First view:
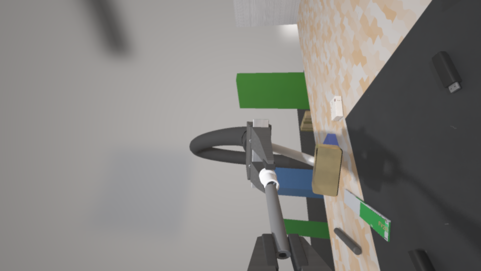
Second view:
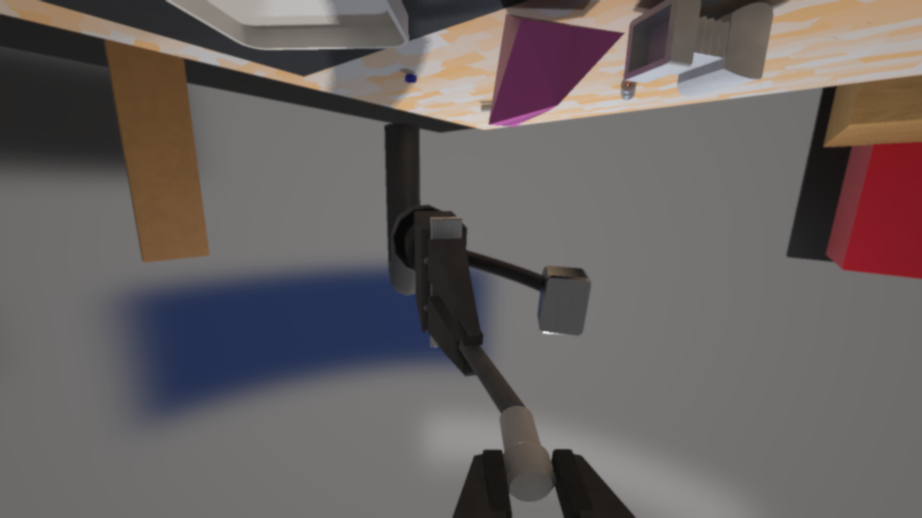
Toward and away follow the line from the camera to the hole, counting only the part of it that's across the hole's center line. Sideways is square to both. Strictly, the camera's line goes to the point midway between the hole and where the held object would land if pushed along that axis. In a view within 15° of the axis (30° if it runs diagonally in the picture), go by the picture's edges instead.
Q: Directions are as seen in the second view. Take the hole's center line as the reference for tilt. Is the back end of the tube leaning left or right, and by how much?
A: Left, 19°
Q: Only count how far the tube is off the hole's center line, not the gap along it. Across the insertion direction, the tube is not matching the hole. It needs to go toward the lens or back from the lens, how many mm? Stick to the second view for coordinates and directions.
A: Toward the lens, 1.9 mm.
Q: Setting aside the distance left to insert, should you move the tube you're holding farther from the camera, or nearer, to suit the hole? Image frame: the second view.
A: Nearer
